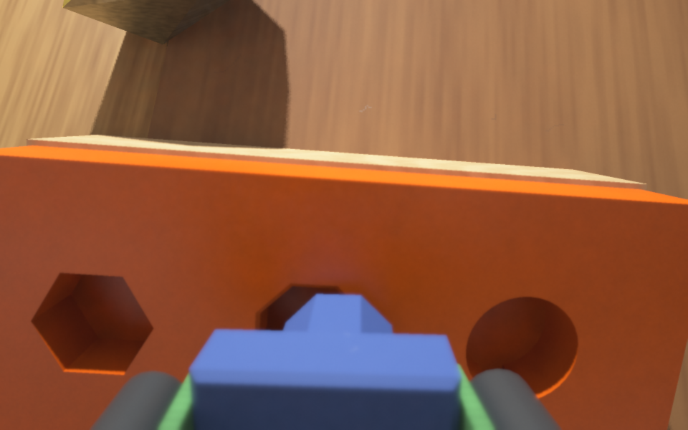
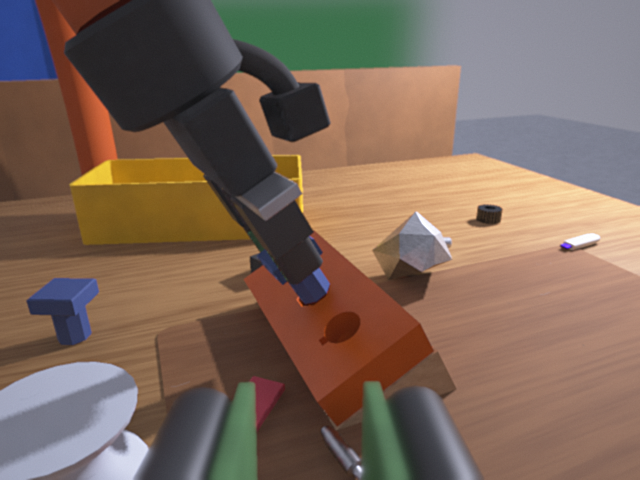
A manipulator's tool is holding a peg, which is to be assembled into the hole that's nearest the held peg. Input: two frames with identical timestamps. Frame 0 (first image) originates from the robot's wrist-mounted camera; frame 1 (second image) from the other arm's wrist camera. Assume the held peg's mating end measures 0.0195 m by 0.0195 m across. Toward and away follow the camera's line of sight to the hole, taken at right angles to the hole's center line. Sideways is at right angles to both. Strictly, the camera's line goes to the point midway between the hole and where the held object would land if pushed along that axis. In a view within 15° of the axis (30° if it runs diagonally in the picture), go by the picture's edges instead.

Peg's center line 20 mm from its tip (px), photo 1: [332, 406]
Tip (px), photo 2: [315, 291]
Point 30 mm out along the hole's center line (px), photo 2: [290, 258]
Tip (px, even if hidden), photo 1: [338, 342]
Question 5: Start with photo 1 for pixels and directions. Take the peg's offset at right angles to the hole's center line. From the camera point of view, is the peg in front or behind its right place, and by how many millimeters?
In front, 1 mm
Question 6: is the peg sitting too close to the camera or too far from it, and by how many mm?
too close to the camera, 1 mm
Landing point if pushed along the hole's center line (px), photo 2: [317, 295]
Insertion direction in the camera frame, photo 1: [-0.02, -0.19, 0.98]
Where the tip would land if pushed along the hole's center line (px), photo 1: [338, 334]
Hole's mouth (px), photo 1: [310, 337]
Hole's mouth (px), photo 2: [313, 292]
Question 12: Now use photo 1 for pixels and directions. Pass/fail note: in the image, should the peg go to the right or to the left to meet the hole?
To the left
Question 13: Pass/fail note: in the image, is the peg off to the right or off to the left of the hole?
Off to the right
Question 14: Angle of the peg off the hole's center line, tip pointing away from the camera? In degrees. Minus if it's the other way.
-1.3
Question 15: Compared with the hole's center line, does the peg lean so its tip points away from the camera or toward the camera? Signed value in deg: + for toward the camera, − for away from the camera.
1.3
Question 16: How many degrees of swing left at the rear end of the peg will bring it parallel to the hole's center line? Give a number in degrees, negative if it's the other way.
-4.0
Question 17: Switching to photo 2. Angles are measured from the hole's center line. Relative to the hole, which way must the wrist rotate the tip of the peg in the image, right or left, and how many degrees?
Left, 1.8 degrees
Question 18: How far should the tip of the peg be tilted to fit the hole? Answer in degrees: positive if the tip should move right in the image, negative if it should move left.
-1.8°
